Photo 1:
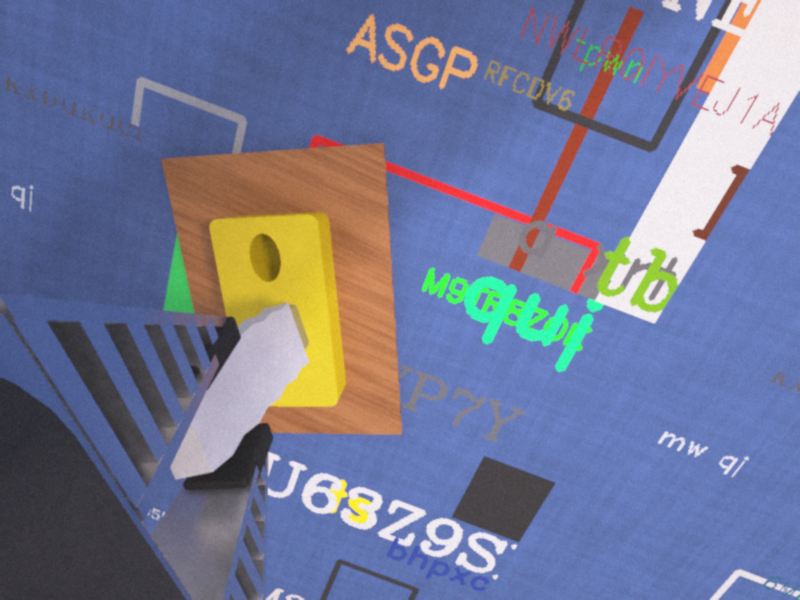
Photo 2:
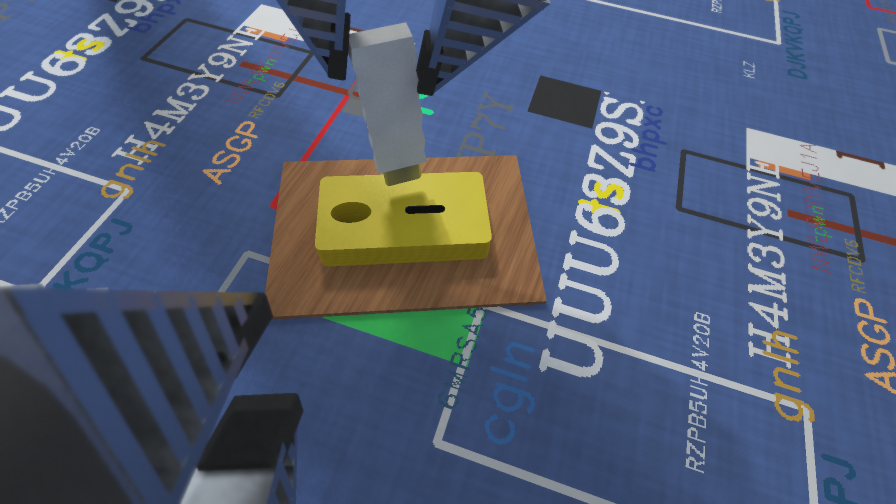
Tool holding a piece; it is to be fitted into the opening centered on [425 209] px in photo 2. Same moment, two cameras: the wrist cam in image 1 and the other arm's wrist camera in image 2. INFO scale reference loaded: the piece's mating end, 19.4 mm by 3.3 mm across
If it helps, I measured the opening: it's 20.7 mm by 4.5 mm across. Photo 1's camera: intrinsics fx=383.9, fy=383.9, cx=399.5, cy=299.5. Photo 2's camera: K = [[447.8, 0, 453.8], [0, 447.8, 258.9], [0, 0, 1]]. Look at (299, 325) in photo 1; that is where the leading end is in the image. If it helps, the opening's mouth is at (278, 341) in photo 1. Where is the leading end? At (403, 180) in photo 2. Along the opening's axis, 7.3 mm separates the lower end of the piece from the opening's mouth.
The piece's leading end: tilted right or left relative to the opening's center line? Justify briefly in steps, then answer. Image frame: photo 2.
Leading end at (403, 180)
50 mm back along its center line: (390, 103)
If it were straight, that would be at (398, 103)
The difference has a component of 7.5 px left
At about 2.34 px/mm, that's 7.5 / 2.34 = 3.2 mm
Its rear end leans asin(3.2 / 50) = 4° that way, so its leading end points right
Answer: right

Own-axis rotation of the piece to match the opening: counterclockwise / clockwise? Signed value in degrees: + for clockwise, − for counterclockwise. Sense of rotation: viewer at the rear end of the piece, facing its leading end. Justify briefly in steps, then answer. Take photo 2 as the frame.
Across its leading end, its midline runs from (387, 184) to (420, 176)
Matched to the opening, that would run from (386, 181) to (420, 178)
So it's rolled about 13° counterclockwise
Answer: +13

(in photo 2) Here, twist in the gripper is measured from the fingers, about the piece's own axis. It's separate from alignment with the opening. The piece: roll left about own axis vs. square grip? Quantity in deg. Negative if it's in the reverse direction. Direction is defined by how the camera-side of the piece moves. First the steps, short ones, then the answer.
Across its leading end, its midline runs from (387, 184) to (420, 176)
Square in the fingers, that would run from (386, 181) to (420, 179)
So it's rolled about 13° right
Answer: -13

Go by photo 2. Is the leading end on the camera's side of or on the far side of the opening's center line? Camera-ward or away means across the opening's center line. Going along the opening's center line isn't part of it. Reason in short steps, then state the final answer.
Photo 2: leading end at (403, 180), opening at (425, 209)
Photo 1: leading end at (299, 325), opening at (278, 341)
Let g be the gap along the axis, d the offset away from photo 2's camera, and s the offset to the right in photo 2
s ≈ -10.6 mm
In photo 2 it looks 15.3 mm out along the axis: 0.6 g + 0.8 d + 0.03 s = 15.3
In photo 1 it looks -10.9 mm out along the axis: 0.53 g - 0.64 d + 0.56 s = -10.9
Solving: g = 7.5 mm, d = 13.9 mm
Answer: far side

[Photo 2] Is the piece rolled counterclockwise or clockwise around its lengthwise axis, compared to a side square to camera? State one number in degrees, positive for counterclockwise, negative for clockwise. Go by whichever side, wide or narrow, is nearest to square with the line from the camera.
+7

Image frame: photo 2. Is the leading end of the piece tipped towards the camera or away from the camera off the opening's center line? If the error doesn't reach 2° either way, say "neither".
neither

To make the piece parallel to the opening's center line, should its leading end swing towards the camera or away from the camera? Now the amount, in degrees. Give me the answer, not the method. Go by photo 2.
away, 1°
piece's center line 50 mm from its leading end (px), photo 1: (242, 373)
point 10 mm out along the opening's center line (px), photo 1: (268, 350)
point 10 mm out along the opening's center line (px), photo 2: (424, 197)
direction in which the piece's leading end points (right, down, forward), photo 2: [0.01, 0.51, 0.86]
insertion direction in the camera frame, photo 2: [-0.05, 0.51, 0.86]
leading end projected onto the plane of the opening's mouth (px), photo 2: (404, 189)
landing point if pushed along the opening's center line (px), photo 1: (305, 319)
